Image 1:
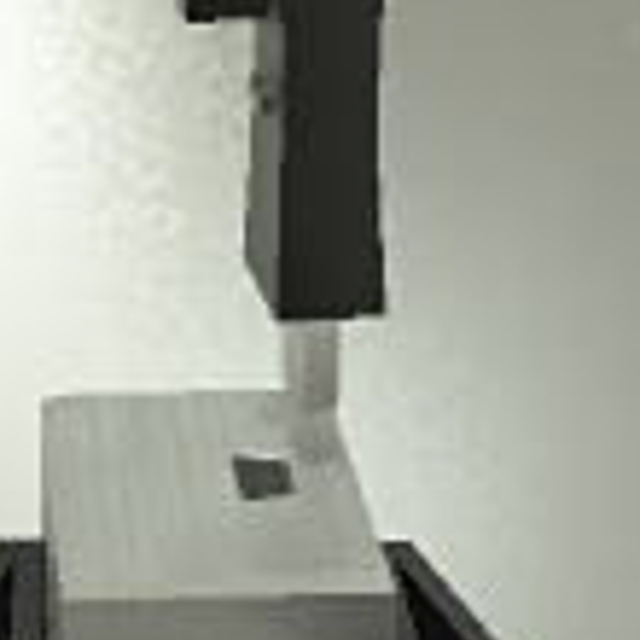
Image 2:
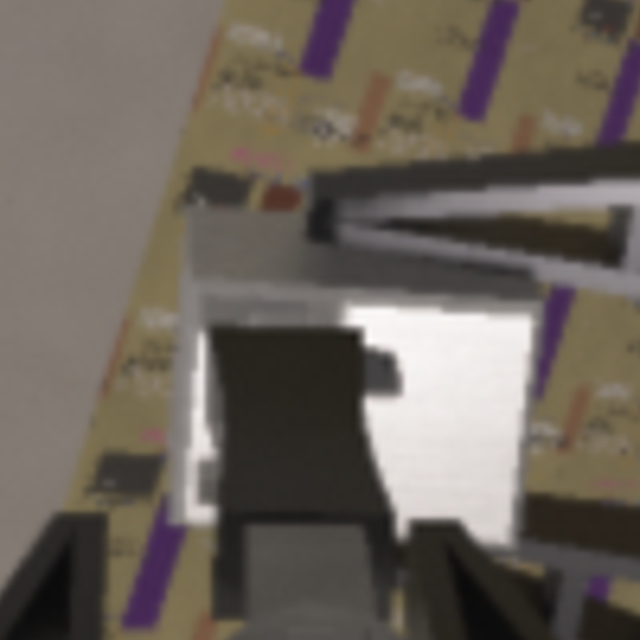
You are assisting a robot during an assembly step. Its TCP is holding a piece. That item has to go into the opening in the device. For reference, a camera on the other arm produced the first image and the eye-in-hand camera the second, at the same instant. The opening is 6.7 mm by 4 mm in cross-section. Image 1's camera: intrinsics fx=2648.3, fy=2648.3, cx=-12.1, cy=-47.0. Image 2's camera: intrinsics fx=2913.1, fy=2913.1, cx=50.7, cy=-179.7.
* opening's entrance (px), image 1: (265, 474)
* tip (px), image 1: (311, 397)
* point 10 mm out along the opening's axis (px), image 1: (267, 346)
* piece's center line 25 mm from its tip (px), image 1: (314, 75)
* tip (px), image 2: (280, 327)
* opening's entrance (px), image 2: (361, 371)
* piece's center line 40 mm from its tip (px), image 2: (303, 564)
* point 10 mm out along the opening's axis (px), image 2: (371, 423)
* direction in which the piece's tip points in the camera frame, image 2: [0.04, -0.23, 0.97]
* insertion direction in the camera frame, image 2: [0.02, -0.22, 0.98]
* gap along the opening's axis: 2 mm
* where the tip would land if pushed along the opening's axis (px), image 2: (278, 316)
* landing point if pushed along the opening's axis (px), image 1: (311, 426)

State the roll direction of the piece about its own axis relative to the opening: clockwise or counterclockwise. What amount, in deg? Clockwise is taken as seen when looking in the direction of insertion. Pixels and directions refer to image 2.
counterclockwise, 3.6°

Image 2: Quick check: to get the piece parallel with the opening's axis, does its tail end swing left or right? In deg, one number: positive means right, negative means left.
0.9

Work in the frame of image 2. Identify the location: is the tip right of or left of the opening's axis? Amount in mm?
left, 6 mm

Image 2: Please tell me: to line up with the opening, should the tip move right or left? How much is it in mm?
right, 6 mm

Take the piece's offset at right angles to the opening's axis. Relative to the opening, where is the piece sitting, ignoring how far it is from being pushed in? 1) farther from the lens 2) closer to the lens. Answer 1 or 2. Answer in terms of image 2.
2

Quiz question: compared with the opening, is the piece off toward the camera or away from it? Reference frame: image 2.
Toward it

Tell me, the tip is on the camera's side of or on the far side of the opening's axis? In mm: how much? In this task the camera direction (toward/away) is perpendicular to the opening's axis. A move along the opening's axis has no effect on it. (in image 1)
far side, 8 mm
